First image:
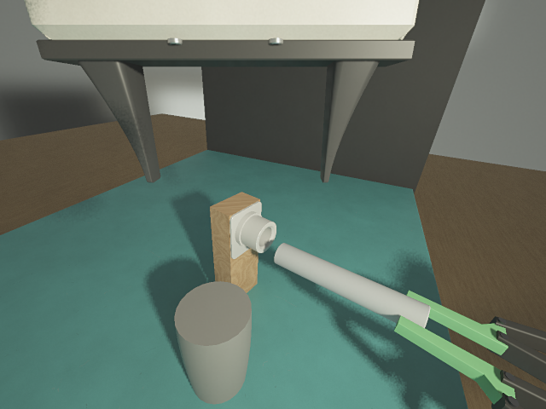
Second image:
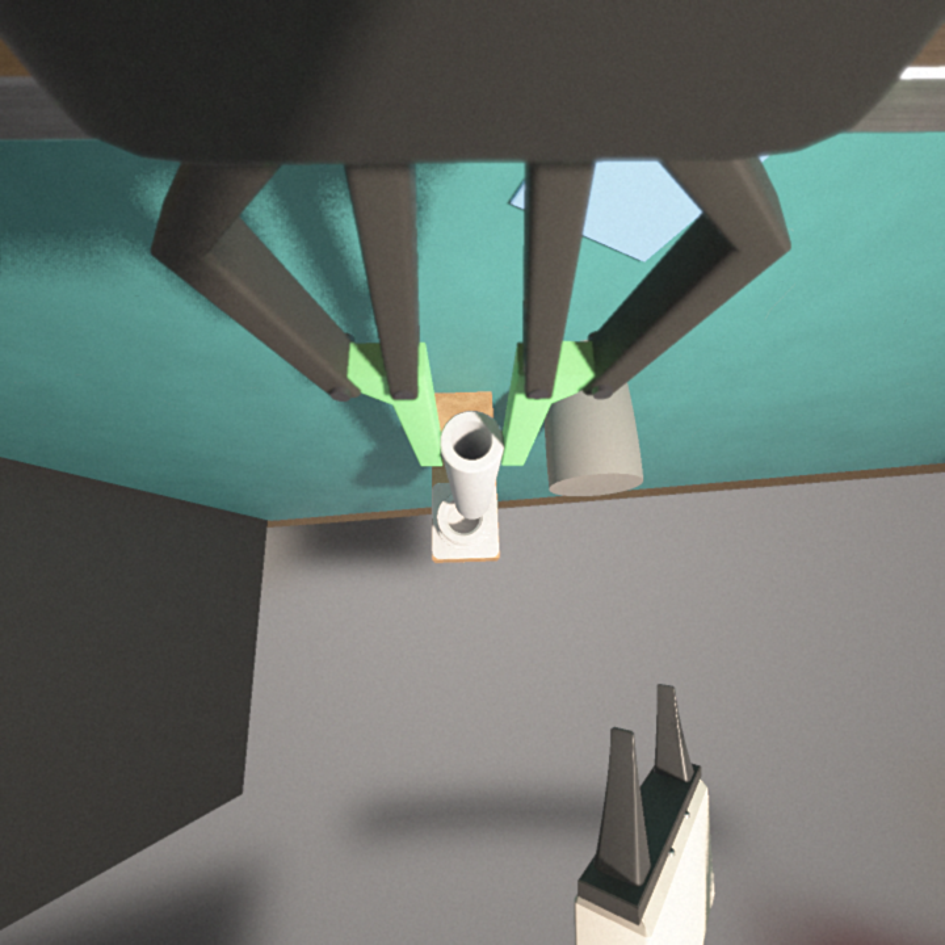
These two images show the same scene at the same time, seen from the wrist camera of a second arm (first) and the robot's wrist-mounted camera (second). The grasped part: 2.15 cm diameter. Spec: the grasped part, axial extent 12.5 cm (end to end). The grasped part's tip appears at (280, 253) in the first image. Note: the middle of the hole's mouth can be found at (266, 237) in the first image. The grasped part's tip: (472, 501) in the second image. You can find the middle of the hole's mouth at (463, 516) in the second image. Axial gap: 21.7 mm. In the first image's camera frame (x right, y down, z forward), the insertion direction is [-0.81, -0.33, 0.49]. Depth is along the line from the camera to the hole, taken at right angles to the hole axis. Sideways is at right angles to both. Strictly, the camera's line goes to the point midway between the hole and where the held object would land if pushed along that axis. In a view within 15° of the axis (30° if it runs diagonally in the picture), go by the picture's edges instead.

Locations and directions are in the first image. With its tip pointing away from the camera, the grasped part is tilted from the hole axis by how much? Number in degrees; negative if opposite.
2.2

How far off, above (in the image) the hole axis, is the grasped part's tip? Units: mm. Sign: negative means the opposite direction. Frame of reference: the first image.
-7.7

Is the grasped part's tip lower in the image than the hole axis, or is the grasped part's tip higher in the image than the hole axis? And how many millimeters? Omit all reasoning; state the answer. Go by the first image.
lower, 7.7 mm

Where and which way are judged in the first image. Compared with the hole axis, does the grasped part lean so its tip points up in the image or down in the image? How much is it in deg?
down, 2.3°

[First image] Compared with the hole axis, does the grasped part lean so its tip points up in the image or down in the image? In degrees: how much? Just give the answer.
down, 2.3°
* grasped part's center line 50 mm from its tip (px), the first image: (328, 275)
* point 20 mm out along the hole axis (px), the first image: (283, 245)
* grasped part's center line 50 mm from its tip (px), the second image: (472, 485)
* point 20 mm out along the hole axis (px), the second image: (462, 510)
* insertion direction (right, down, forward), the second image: [0.01, 0.26, 0.97]
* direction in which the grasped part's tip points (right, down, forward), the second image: [0.00, 0.21, 0.98]
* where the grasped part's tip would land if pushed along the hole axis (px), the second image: (472, 508)
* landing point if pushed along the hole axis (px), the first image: (263, 244)
